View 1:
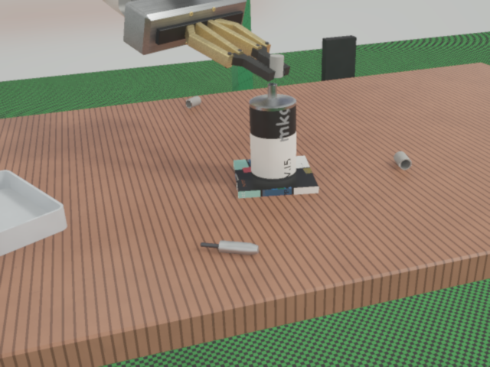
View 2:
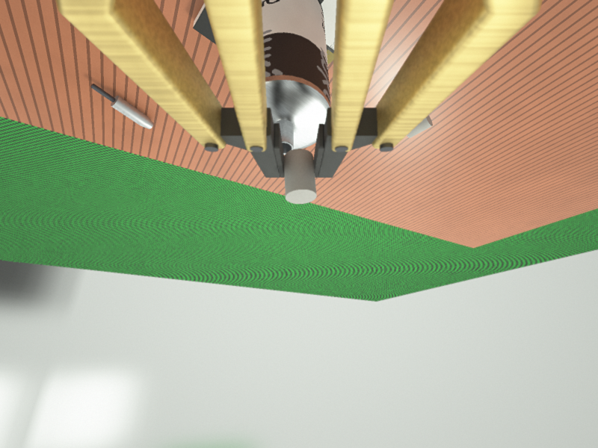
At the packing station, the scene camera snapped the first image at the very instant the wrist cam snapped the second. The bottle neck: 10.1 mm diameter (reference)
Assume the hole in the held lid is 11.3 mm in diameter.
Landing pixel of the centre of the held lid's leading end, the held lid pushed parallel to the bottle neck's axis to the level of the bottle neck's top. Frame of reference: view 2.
(298, 146)
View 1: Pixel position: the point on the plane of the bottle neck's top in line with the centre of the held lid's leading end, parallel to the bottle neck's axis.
(275, 82)
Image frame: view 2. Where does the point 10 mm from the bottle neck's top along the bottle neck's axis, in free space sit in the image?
(283, 164)
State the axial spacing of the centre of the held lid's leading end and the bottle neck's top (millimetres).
6.5 mm
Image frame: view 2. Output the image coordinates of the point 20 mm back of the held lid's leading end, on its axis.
(300, 194)
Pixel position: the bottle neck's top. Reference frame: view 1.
(272, 84)
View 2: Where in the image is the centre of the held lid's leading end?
(298, 157)
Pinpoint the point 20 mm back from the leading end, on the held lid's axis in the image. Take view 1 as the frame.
(277, 57)
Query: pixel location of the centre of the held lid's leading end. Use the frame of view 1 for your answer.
(275, 76)
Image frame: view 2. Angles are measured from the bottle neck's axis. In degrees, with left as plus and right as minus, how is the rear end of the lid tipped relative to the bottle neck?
-3°
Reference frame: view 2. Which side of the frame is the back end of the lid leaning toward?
Right
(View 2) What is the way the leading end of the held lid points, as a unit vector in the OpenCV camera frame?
[-0.06, -0.93, 0.37]
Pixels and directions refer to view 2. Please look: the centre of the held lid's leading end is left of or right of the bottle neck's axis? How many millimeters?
Right, 7.2 mm
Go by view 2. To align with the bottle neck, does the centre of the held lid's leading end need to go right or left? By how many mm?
Left, 7.2 mm
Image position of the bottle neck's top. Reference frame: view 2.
(283, 148)
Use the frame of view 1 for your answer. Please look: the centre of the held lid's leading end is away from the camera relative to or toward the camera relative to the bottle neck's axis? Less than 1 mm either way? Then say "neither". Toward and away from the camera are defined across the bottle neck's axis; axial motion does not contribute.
Away
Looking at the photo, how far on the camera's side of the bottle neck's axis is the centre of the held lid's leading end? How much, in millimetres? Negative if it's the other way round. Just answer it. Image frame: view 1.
-6.3
